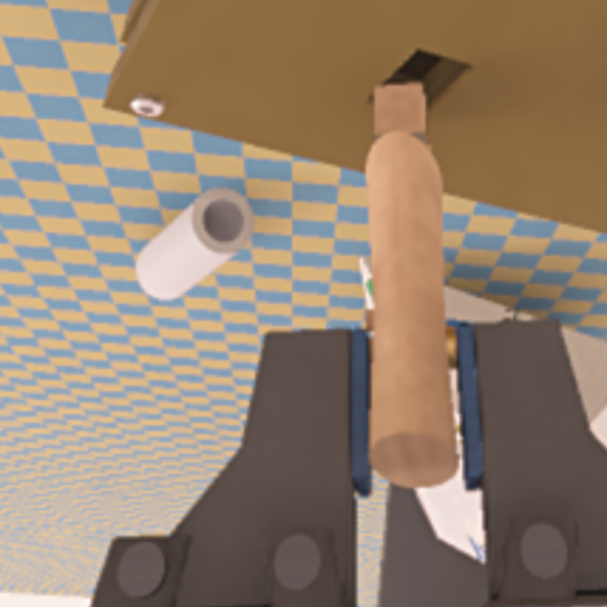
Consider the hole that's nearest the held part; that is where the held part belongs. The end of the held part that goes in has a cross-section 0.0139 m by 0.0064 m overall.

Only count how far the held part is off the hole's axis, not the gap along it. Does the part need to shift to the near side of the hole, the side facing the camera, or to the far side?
near
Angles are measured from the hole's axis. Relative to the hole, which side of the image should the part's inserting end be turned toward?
Right
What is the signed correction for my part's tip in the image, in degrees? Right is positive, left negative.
4.5°
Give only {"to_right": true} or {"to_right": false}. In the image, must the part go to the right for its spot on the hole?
{"to_right": true}
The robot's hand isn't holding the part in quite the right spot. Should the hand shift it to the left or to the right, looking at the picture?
It should shift it to the right.
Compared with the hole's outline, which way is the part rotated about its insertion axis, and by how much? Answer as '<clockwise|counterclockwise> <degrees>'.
counterclockwise 30.7
